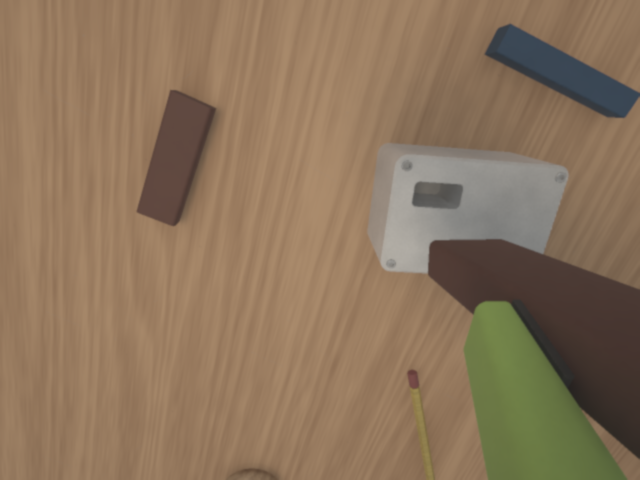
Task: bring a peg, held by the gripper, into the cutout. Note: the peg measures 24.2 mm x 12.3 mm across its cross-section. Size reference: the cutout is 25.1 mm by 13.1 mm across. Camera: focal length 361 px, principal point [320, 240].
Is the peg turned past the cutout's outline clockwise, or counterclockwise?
counterclockwise
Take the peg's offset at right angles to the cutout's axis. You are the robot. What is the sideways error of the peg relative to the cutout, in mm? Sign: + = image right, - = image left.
-17.1 mm
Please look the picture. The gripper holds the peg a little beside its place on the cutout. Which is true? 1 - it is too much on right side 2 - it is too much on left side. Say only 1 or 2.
2
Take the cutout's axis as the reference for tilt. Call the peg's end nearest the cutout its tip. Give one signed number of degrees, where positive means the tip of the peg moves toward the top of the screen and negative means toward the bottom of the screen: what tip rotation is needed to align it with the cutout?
10
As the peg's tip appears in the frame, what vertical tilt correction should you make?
Tip tilted up
